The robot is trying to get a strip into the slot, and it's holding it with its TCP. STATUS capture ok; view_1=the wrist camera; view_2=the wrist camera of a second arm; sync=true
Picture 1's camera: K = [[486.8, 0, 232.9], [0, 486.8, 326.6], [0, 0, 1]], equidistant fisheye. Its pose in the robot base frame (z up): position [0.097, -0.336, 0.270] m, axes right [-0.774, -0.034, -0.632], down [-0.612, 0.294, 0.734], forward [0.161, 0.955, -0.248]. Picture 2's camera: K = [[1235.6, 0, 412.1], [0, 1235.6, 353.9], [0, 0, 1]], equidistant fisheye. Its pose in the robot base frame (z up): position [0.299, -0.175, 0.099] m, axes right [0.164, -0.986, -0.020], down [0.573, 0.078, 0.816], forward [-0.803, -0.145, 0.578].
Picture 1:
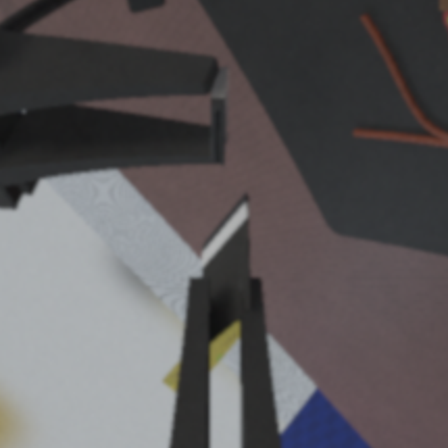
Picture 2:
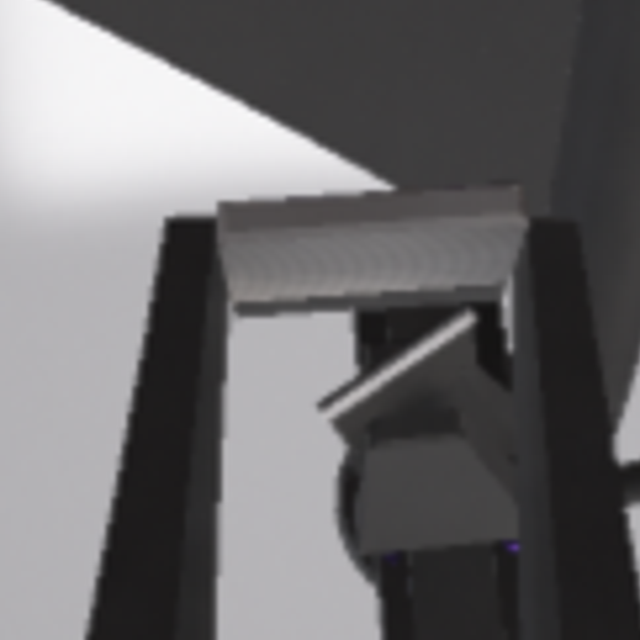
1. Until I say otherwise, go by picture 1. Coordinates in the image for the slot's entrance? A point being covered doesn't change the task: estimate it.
(217, 138)
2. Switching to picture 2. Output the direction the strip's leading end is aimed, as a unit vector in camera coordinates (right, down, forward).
[-0.08, -0.25, -0.97]
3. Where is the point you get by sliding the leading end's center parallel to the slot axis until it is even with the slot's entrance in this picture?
(405, 252)
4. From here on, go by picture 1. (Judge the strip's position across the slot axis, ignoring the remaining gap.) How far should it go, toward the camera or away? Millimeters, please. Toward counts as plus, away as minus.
-5.3 mm
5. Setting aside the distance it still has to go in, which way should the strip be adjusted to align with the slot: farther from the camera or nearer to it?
Farther
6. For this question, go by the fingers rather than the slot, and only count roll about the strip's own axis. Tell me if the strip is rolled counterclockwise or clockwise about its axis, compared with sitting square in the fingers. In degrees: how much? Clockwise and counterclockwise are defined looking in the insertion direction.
28.6° clockwise
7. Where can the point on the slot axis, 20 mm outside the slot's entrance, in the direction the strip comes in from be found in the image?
(213, 179)
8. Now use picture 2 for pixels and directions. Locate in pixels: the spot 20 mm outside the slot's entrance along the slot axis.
(365, 343)
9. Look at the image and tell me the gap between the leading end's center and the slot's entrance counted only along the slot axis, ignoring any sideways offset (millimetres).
40.1
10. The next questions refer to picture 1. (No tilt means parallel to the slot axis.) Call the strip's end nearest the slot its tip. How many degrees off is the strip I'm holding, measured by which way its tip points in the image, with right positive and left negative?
-2.6°
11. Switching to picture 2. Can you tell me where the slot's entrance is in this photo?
(368, 291)
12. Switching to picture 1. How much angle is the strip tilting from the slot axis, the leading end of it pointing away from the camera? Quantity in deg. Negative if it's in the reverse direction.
7.9
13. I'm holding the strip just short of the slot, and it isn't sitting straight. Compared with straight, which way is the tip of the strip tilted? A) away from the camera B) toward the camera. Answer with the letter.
A
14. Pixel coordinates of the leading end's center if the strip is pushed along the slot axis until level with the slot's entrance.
(230, 129)
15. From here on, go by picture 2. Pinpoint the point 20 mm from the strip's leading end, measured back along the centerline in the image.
(404, 383)
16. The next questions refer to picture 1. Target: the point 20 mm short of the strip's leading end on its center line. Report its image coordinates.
(223, 270)
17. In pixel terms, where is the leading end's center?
(224, 219)
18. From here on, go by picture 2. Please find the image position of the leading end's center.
(393, 354)
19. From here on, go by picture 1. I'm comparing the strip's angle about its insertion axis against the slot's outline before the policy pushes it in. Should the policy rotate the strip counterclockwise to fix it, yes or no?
Yes.
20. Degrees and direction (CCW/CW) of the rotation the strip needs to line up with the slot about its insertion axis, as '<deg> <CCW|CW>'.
28.6 CCW
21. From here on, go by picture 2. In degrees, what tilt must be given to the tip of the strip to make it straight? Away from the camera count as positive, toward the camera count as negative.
+4.4°
